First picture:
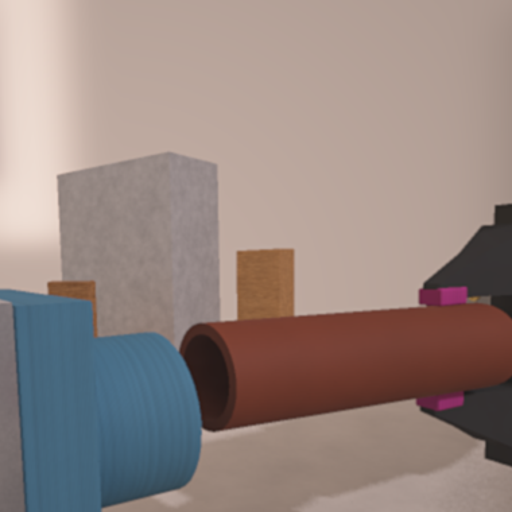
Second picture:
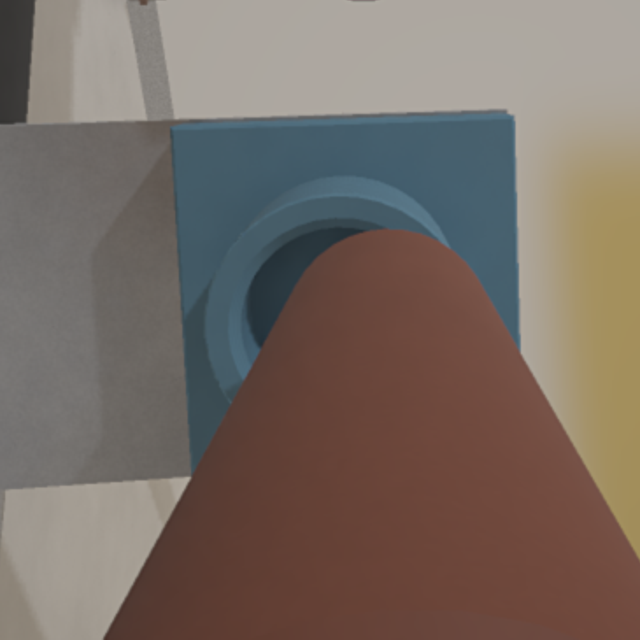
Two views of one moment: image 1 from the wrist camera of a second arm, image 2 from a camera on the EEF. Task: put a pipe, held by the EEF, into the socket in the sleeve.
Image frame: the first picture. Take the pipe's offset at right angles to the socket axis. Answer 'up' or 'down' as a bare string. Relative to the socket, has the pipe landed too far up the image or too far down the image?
up

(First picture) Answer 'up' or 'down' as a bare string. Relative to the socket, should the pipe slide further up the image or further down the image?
down

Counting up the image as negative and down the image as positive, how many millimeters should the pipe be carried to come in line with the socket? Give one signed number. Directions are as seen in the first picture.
+7.5 mm

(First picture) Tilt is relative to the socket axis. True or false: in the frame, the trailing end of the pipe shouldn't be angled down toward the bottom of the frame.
True

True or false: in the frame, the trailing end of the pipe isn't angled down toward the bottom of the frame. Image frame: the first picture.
False

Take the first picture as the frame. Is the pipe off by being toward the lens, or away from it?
Toward the lens, 4.9 mm.

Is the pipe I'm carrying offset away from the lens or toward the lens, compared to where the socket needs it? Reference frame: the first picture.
It's offset toward the lens.

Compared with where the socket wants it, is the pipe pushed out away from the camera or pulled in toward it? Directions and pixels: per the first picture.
Pulled in

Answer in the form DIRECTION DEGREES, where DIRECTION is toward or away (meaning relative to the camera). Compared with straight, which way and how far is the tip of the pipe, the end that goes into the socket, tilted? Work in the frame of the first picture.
away 2

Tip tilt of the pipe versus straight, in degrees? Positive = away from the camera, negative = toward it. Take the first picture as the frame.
+2°
